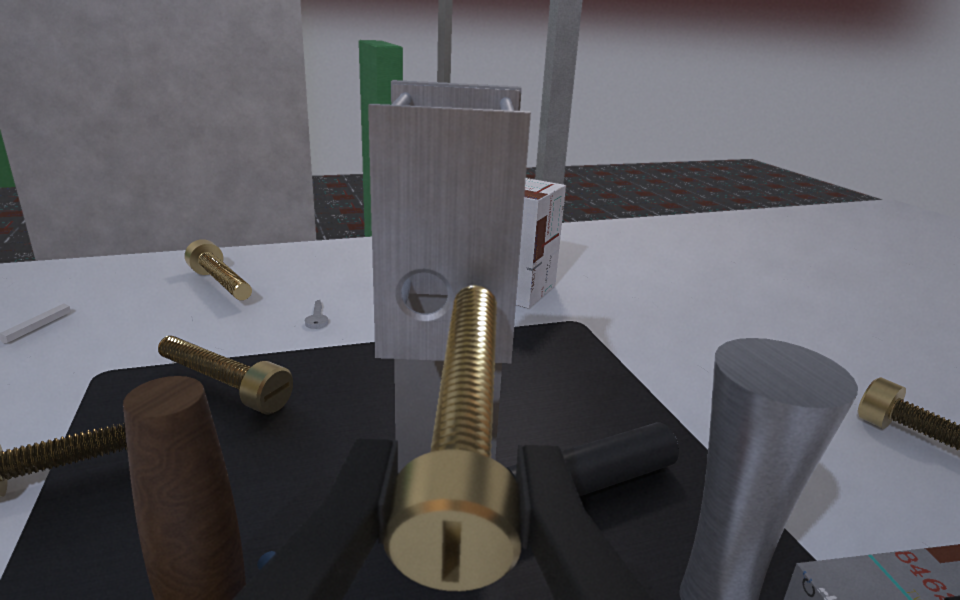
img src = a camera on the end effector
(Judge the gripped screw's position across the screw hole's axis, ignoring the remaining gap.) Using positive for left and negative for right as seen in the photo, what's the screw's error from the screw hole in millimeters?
-18.9 mm

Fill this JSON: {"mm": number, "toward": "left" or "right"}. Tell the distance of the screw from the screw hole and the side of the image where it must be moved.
{"mm": 18.9, "toward": "left"}

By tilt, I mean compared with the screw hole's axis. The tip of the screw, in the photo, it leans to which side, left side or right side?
right

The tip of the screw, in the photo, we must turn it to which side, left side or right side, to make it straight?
left

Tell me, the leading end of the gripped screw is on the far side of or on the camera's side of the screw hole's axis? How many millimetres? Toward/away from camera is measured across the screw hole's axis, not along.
2.5 mm to the camera's side

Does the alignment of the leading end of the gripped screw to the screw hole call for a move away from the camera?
Yes

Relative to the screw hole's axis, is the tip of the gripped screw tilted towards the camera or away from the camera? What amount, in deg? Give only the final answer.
7° towards

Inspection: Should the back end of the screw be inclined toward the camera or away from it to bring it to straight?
The back end should be inclined 7° toward the camera.

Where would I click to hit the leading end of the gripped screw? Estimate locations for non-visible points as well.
[475, 303]

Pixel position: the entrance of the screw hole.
[424, 295]

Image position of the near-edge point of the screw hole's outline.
[426, 273]

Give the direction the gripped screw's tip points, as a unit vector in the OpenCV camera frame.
[0.04, -0.51, 0.86]

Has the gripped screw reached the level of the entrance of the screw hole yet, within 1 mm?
No

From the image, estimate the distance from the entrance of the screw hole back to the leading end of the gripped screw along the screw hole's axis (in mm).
7.5

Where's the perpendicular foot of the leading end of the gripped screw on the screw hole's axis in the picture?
[422, 303]

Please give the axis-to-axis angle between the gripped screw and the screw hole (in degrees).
7
